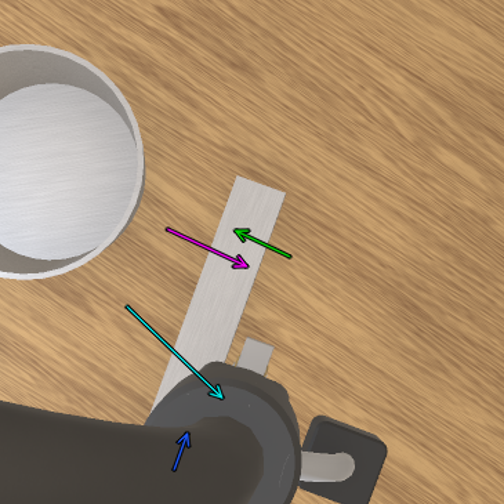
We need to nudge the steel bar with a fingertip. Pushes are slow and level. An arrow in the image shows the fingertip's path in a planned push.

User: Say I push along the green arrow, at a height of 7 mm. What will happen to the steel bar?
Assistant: It slides, and turns counterclockwise by about 20° (seen from above).
